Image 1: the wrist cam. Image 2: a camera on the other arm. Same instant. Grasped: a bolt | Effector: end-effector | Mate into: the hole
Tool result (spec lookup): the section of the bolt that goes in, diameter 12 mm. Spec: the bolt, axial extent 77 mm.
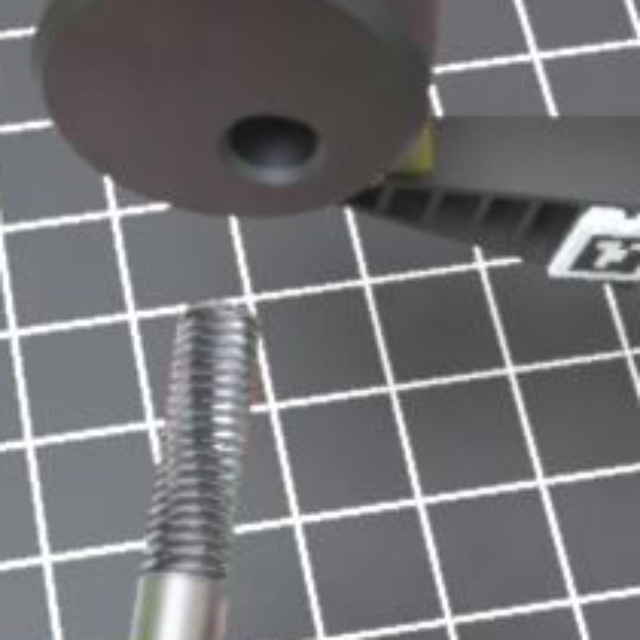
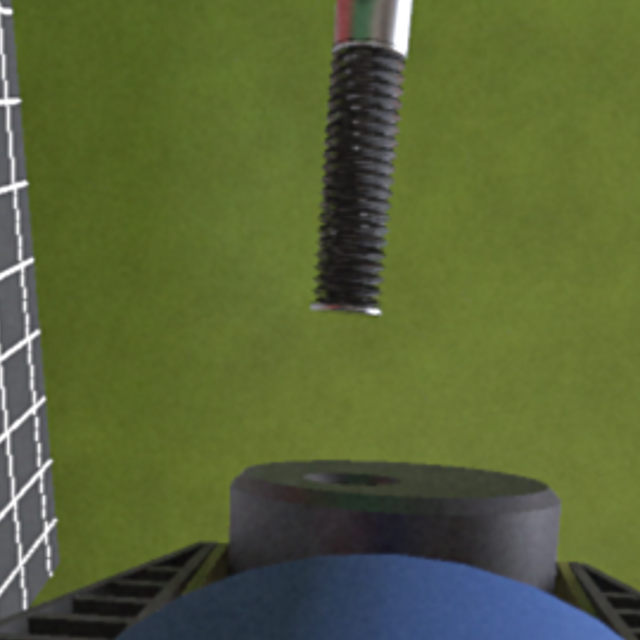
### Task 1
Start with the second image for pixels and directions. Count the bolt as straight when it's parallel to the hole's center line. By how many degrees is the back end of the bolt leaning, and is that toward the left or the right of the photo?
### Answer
3°, toward the right.
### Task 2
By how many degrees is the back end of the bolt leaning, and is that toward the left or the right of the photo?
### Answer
3°, toward the right.
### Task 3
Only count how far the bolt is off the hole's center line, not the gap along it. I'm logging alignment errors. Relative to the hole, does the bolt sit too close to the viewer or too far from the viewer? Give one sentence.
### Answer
It sits too far from the viewer.
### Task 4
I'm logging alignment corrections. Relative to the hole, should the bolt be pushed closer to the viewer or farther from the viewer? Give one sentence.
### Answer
It should be pushed closer to the viewer.
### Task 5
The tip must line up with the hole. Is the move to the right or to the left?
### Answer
right
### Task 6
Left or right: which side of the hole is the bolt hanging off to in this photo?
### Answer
left
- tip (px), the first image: (220, 321)
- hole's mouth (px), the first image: (271, 150)
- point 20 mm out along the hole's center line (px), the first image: (254, 274)
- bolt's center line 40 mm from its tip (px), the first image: (182, 591)
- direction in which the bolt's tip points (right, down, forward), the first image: [0.14, -0.94, 0.30]
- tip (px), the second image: (345, 313)
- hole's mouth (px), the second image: (352, 478)
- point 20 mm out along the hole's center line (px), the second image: (358, 353)
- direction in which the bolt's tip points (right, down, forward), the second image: [-0.09, 0.99, 0.14]
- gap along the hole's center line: 26 mm
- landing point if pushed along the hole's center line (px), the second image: (338, 475)
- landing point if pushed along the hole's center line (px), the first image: (243, 158)
